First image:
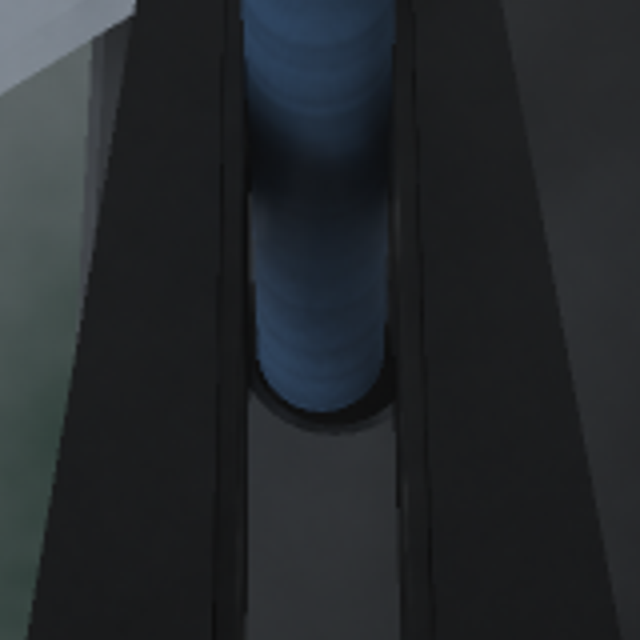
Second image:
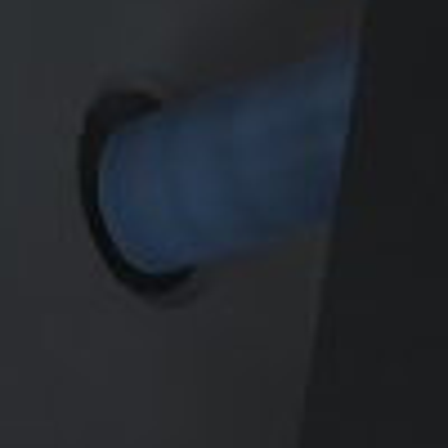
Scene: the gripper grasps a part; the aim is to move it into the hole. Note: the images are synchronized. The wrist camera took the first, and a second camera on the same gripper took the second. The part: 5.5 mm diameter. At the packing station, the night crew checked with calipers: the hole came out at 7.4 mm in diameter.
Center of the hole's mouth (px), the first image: (334,334)
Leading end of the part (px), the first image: (321,347)
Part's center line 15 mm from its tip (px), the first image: (319,190)
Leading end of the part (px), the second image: (147,196)
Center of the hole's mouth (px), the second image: (156,185)
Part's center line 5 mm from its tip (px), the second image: (252,161)
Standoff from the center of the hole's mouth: 0.2 mm
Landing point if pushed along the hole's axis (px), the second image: (144,197)
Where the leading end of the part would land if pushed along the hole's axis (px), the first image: (321,348)
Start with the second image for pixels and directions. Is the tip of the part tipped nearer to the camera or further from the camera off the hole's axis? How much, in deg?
0.1° nearer
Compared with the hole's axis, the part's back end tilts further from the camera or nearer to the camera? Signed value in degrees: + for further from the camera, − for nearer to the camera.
0.1
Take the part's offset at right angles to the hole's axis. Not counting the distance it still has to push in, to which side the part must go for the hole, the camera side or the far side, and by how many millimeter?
To the far side, 0.8 mm.
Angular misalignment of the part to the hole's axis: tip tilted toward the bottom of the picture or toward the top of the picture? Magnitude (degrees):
0.1° up
